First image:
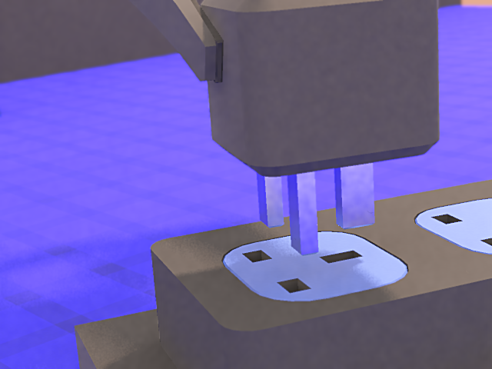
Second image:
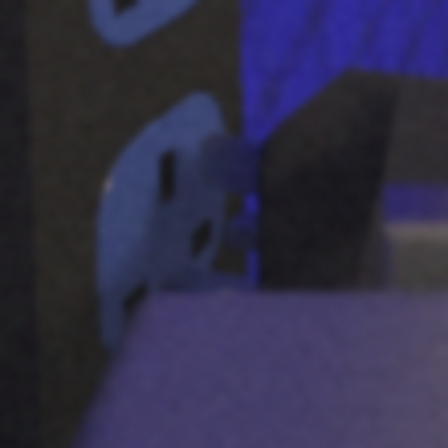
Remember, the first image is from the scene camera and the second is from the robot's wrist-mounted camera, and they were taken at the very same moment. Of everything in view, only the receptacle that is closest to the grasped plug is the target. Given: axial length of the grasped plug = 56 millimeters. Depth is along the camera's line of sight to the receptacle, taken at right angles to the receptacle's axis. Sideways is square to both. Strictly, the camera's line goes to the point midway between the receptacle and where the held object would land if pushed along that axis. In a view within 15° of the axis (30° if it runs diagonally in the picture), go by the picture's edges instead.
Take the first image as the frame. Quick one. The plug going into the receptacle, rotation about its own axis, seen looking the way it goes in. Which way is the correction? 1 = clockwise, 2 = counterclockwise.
2
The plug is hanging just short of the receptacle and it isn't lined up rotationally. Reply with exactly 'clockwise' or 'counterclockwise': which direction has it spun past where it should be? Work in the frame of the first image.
clockwise
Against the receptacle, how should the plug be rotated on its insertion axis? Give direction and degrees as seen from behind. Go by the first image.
Anticlockwise 3°
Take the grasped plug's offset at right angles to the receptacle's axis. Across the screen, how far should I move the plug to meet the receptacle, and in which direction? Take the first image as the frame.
3.6 mm to the left
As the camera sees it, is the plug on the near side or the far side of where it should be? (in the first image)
the far side
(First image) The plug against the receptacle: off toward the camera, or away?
away
